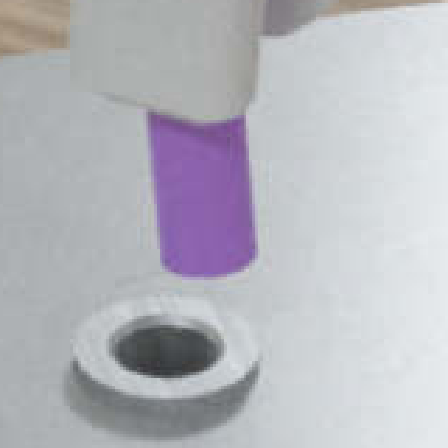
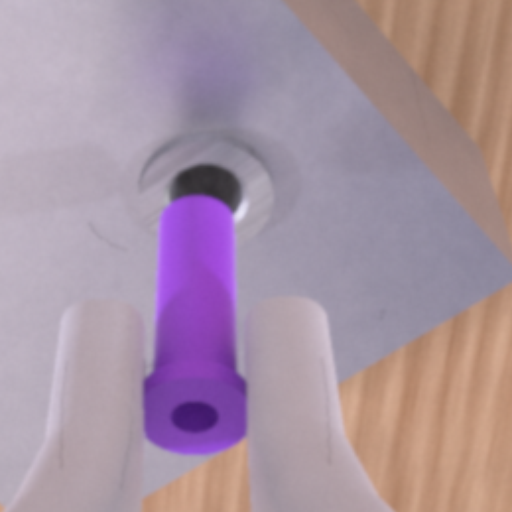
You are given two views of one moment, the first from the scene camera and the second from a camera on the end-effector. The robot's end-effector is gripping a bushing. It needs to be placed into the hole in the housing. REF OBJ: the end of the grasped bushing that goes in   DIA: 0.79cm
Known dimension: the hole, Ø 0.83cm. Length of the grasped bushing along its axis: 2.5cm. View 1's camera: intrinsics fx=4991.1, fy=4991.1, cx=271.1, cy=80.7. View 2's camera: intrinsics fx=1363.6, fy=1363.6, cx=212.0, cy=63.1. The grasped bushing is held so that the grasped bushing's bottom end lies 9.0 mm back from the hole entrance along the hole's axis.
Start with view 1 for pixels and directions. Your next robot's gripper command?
Swing the bushing's back end 5 degrees right and 3 degrees towards the camera, pivoting on its leading end. Shift the bushing 3.3 mm left. Then guide it straight in.
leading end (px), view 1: (208, 254)
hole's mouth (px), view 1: (166, 346)
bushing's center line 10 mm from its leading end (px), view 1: (198, 145)
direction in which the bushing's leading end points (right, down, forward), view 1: [0.07, 0.89, 0.46]
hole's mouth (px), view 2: (206, 198)
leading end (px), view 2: (196, 224)
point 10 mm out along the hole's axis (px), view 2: (206, 253)
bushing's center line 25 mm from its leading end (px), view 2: (194, 413)
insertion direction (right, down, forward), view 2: [-0.01, -0.50, 0.87]
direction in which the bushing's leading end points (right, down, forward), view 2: [0.00, -0.59, 0.81]
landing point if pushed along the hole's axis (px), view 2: (196, 175)
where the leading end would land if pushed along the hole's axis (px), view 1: (207, 348)
